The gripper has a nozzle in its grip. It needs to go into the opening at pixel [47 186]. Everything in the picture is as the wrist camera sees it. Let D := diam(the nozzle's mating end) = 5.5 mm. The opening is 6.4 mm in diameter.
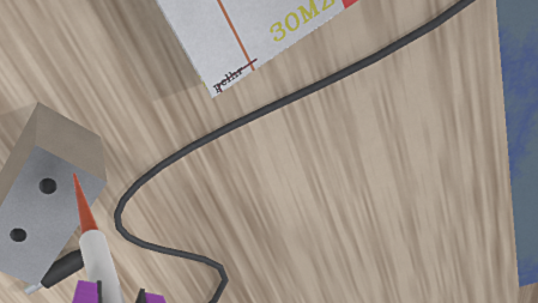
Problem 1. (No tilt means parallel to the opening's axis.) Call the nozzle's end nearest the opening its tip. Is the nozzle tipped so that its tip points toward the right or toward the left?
Its tip points toward the left.
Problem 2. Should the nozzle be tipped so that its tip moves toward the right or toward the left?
Its tip should move toward the right.
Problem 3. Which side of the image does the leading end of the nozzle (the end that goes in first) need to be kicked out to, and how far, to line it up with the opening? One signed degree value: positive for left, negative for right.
-6°
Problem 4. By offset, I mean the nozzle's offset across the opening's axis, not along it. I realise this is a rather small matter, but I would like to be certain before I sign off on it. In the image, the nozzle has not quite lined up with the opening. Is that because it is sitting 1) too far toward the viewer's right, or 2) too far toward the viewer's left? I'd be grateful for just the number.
1
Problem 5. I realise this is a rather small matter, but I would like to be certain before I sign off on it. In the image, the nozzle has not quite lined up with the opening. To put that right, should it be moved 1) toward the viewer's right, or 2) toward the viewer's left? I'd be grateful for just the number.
2
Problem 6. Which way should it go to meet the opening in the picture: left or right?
Left
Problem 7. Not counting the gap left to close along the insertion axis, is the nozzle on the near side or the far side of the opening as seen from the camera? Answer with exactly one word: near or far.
near
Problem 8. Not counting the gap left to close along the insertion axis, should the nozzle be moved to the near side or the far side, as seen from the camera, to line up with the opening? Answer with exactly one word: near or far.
far
